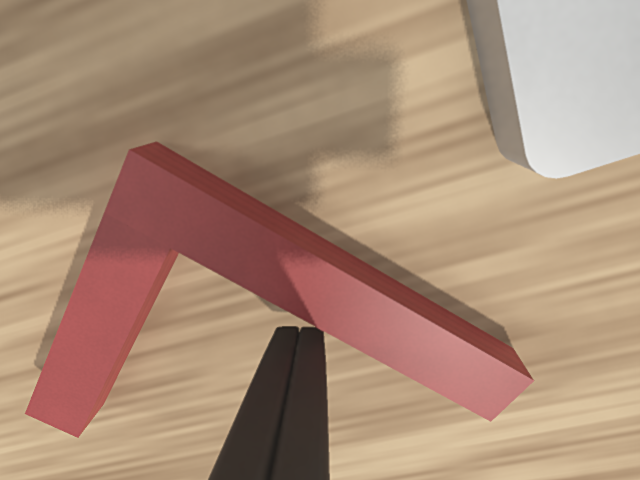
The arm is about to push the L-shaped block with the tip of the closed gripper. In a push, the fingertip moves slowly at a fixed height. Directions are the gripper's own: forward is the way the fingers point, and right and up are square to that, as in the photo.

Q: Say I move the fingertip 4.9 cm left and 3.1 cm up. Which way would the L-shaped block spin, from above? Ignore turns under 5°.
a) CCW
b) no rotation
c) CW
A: b

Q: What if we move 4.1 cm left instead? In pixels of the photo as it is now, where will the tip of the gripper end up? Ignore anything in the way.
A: (134, 327)

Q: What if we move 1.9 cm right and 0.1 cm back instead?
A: (380, 339)

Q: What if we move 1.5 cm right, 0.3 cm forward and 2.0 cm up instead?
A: (363, 251)

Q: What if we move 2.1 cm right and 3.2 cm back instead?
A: (404, 451)
